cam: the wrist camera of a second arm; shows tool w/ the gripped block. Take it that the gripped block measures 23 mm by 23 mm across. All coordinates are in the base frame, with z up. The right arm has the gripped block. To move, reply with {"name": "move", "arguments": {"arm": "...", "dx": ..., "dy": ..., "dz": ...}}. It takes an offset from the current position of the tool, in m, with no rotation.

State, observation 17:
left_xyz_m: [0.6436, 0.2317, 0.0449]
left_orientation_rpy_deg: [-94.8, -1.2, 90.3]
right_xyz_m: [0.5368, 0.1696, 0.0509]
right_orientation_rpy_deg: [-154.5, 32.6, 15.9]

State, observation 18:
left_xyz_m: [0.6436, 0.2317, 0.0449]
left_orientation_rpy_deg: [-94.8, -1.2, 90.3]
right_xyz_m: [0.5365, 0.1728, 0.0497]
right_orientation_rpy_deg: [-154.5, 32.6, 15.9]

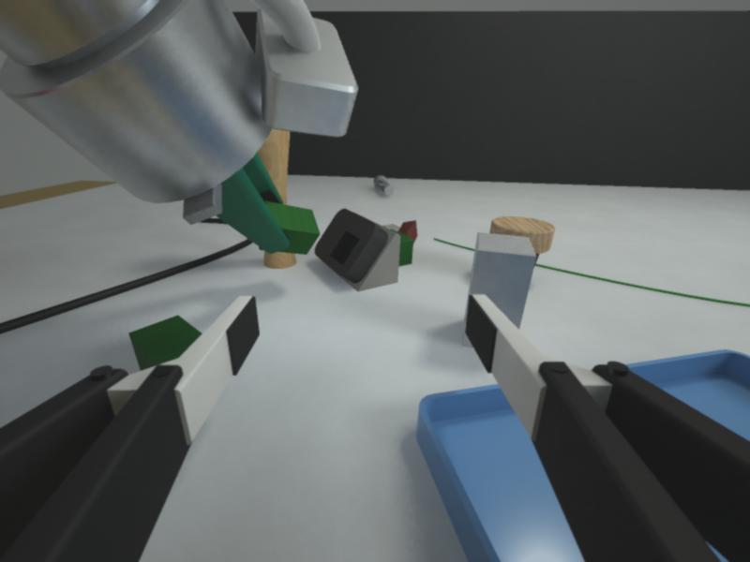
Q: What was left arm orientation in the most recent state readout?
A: [-94.8, -1.2, 90.3]
